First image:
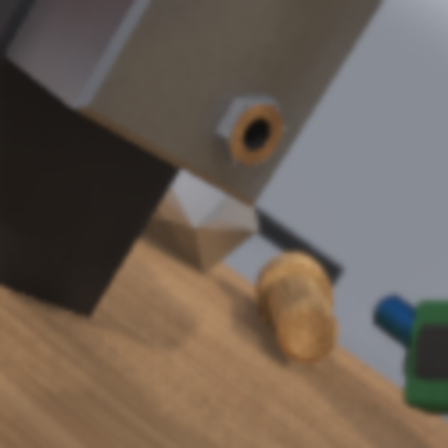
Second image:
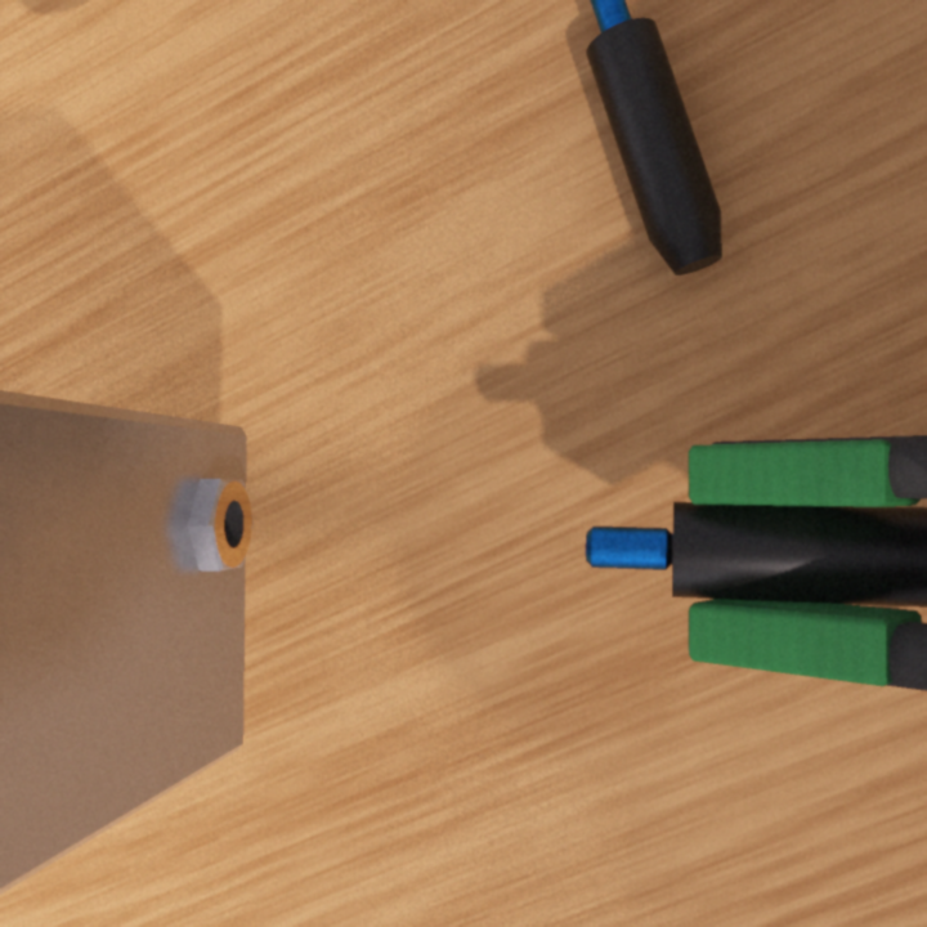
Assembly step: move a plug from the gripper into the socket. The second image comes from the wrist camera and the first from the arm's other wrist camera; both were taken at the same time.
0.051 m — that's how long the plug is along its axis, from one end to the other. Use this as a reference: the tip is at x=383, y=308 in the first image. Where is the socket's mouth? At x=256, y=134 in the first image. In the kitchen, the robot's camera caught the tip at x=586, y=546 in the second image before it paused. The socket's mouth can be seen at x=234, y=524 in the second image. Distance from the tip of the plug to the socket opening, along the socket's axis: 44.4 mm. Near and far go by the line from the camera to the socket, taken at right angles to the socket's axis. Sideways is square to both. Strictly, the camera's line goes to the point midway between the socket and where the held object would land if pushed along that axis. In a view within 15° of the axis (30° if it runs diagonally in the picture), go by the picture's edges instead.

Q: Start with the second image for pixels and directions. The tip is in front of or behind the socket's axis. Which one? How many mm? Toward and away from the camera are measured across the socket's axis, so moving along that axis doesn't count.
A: behind, 11.1 mm
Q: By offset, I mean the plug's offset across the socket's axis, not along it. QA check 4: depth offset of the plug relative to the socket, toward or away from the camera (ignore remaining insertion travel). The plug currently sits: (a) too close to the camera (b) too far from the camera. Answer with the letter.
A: b
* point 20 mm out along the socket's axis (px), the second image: x=383, y=525
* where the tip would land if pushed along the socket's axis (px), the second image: x=267, y=541
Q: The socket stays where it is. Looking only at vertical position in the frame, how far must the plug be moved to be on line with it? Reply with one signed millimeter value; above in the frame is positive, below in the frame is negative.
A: +2.3 mm
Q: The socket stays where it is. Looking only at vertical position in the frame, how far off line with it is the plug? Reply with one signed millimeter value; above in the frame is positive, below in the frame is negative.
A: -2.3 mm
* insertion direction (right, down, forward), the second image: [-0.98, 0.00, 0.20]
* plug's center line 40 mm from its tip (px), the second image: x=914, y=556
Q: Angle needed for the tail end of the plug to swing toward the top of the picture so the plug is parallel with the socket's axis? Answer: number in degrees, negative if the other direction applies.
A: 1
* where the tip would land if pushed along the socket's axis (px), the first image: x=212, y=182
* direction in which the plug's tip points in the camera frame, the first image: [-0.54, -0.47, 0.70]
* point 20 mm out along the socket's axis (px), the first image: x=329, y=180
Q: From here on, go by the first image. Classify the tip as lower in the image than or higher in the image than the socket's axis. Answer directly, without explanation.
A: lower
